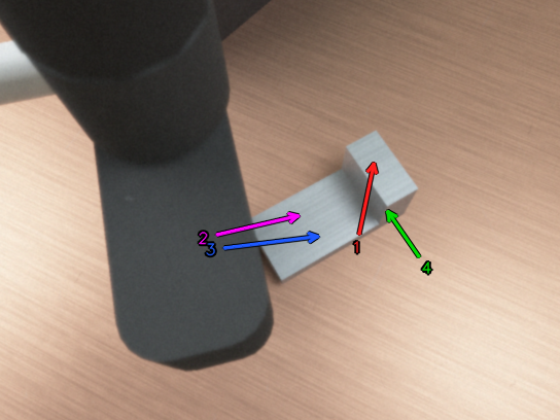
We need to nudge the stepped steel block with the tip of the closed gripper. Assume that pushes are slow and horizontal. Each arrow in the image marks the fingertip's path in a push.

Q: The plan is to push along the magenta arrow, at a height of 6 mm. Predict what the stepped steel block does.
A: It slides along with almost no turn.
